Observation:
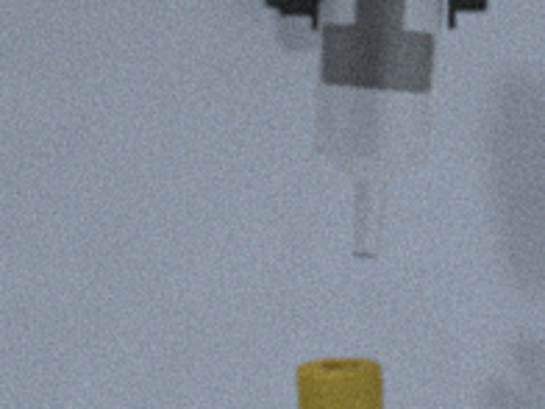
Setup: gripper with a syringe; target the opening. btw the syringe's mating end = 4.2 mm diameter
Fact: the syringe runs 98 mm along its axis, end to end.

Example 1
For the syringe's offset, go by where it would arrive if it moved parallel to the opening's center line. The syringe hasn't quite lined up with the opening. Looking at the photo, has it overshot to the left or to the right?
It has overshot to the right.

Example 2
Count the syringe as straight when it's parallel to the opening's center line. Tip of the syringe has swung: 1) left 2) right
1
